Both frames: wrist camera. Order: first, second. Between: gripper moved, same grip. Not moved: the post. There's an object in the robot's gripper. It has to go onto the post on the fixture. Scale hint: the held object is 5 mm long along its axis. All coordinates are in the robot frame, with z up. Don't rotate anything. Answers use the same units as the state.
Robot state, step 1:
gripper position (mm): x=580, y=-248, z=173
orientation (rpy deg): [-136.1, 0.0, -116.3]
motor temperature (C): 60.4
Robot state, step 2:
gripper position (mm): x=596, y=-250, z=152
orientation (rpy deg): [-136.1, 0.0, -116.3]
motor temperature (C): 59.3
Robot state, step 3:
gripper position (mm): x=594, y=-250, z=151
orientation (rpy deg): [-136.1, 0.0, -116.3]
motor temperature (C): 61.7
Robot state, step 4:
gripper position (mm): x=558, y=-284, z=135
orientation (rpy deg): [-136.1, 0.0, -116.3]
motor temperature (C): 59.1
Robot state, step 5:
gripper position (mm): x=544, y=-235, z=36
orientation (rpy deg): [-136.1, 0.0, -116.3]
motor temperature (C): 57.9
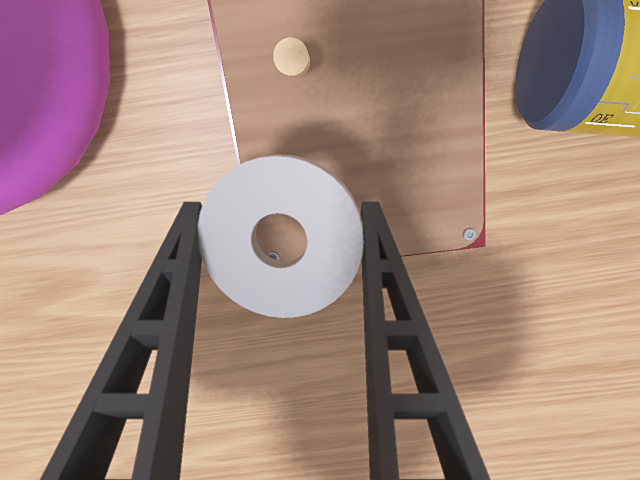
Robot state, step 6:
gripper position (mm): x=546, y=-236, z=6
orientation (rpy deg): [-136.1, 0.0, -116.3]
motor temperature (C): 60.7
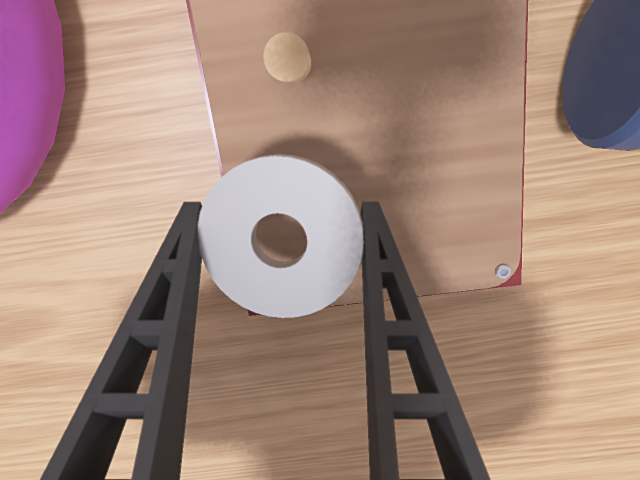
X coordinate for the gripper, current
546

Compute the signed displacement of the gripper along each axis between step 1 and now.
x=-34, y=12, z=-167

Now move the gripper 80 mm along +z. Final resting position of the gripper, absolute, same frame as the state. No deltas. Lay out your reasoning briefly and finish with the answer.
Now at x=546, y=-236, z=6
Move by x=0, y=0, z=80
x: 546 + 0 = 546
y: -236 + 0 = -236
z: 6 + 80 = 86
So: x=546, y=-236, z=86
